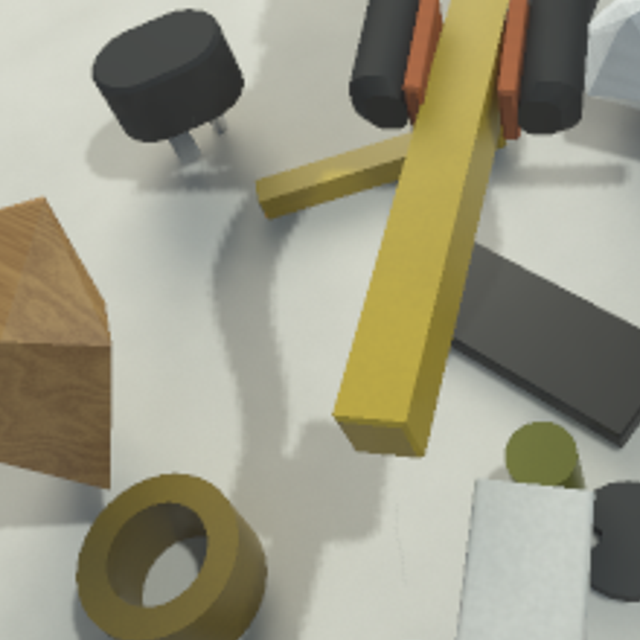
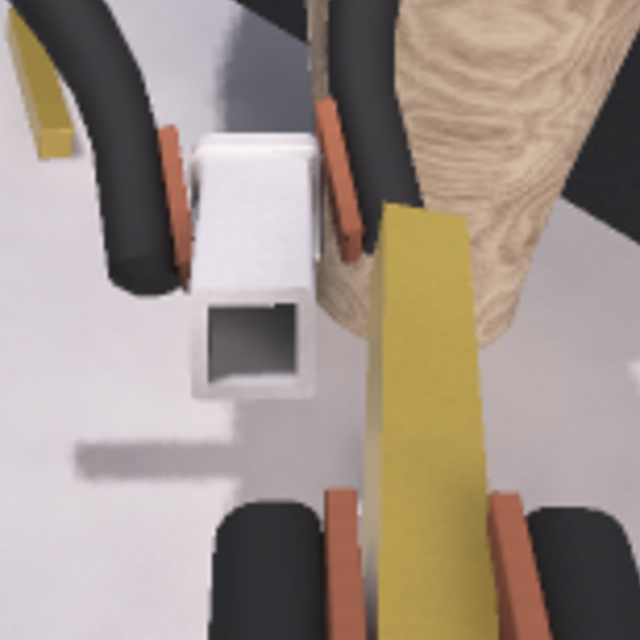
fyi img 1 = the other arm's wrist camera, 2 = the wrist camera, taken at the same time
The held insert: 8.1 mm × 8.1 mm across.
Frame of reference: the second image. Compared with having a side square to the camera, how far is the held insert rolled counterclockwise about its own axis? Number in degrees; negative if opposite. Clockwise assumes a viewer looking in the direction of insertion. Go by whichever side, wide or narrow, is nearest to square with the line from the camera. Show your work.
Across its tip, its midline runs from [382, 236] to [454, 249]
Square to the camera, that would run from [381, 243] to [454, 242]
So it's rolled about 12° clockwise
Answer: -12
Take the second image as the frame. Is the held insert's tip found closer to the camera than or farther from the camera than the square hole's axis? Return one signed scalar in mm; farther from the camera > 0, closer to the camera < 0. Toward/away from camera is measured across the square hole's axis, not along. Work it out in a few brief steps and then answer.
The second image: tip at [418, 243], square hole at [252, 344]
The first image: tip at [377, 440], square hole at [534, 504]
Let g be the gap along the axis, d the offset away from the second image's camera, and s the offset to the right in the second image
s ≈ 17.0 mm
In the second image it looks -9.9 mm out along the axis: 0.54 g + 0.84 d - 0.08 s = -9.9
In the first image it looks 4.5 mm out along the axis: 0.95 g - 0.32 d + 0.01 s = 4.5
Solving: g = 0.9 mm, d = -10.8 mm
Answer: -10.8
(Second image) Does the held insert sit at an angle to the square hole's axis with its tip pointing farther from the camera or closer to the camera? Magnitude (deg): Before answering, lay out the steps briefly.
If it were straight, the held insert would be seen about 29° from end-on
It's seen about 31° from end-on
Its rear end leans 31 - 29 = 2° farther from the camera, so its tip points closer to the camera
Answer: 2 degrees closer
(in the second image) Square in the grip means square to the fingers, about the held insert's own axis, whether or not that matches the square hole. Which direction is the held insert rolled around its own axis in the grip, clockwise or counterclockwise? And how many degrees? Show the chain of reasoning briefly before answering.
Across its tip, its midline runs from [382, 236] to [454, 249]
Square in the fingers, that would run from [381, 240] to [454, 245]
So it's rolled about 8° clockwise
Answer: 8 degrees clockwise
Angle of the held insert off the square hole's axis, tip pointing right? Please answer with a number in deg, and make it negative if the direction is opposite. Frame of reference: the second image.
4
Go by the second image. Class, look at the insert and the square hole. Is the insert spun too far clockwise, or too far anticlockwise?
clockwise
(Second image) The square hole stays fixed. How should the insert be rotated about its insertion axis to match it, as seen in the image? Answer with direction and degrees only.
counterclockwise 10 degrees
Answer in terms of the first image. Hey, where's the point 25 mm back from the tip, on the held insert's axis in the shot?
[428, 245]
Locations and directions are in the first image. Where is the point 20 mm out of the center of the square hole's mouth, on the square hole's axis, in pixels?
[548, 342]
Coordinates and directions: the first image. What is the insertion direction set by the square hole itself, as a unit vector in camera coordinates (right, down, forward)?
[-0.15, 0.83, -0.54]
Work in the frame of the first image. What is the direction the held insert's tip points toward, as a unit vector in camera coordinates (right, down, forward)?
[-0.22, 0.80, -0.56]
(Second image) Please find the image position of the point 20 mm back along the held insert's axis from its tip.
[420, 366]
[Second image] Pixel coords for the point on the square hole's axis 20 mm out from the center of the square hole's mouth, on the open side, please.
[248, 471]
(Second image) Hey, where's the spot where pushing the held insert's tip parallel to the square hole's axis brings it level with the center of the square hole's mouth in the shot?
[417, 238]
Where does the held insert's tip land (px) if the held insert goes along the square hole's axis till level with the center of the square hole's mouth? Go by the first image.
[376, 448]
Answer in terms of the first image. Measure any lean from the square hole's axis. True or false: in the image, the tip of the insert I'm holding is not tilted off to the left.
False
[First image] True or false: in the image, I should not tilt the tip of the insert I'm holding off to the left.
True
